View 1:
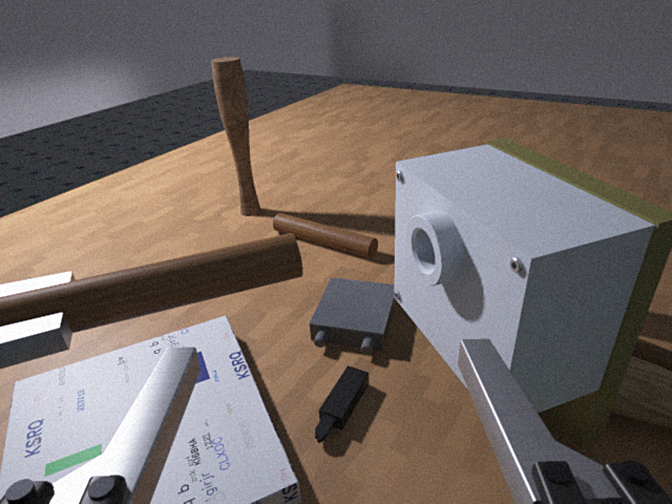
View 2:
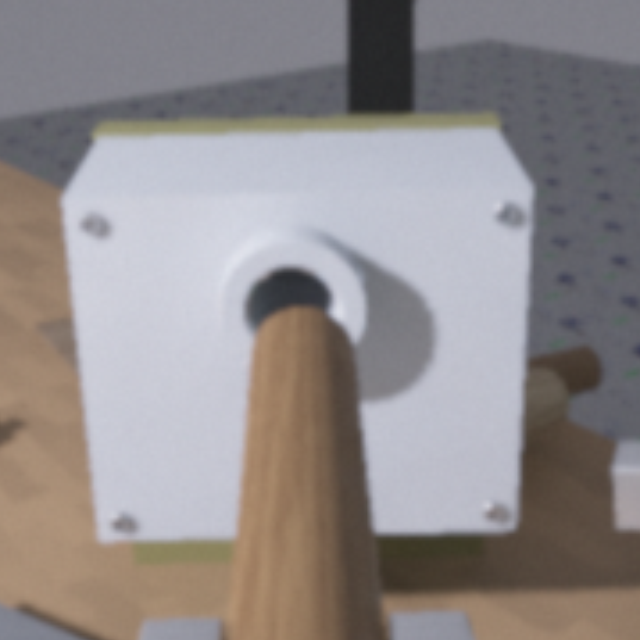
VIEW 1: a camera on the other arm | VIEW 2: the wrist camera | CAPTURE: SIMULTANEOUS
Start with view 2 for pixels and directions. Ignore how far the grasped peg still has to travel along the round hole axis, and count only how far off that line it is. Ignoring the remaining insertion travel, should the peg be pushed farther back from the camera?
Yes.
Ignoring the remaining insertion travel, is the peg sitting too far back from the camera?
No.
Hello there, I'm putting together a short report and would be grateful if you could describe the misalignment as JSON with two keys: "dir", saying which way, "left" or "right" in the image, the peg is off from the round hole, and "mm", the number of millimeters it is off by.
{"dir": "right", "mm": 1.9}
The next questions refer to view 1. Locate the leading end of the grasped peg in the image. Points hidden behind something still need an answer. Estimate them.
[296, 255]
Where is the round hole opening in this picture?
[422, 251]
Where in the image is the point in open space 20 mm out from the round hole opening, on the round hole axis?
[380, 261]
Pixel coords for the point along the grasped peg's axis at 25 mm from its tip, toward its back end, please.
[231, 270]
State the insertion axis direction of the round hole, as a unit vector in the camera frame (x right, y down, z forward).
[0.94, -0.22, 0.26]
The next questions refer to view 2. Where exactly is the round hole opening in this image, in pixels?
[292, 311]
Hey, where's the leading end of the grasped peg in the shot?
[303, 356]
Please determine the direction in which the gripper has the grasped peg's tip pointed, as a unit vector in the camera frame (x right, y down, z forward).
[-0.02, -0.41, 0.91]
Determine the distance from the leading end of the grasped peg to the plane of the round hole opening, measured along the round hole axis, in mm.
56.5
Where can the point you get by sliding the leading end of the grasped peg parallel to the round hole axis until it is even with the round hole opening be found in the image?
[301, 247]
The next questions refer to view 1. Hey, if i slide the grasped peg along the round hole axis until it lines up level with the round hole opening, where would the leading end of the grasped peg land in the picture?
[426, 224]
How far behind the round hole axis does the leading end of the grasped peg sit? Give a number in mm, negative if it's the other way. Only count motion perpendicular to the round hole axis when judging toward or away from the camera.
-9.7
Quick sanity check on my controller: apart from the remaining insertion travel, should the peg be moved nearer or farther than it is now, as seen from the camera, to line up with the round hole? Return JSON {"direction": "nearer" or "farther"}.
{"direction": "farther"}
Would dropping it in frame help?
Yes
